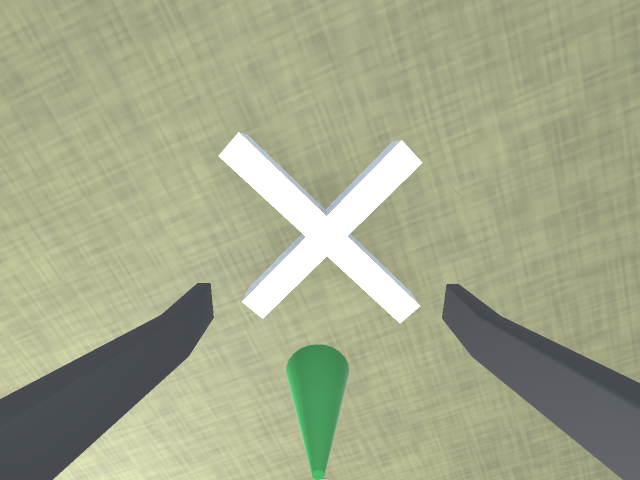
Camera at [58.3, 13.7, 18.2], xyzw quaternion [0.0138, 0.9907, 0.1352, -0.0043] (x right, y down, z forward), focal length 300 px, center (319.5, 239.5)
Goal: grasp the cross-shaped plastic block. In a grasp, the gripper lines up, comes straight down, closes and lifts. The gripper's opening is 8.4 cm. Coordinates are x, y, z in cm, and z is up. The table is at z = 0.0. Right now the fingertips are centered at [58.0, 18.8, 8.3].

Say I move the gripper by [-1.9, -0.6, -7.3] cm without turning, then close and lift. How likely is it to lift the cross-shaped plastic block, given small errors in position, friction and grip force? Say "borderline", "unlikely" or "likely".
likely

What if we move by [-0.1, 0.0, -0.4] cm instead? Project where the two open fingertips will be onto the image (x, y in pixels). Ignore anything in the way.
[218, 295] and [442, 296]

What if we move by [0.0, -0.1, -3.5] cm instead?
[236, 265] and [414, 266]
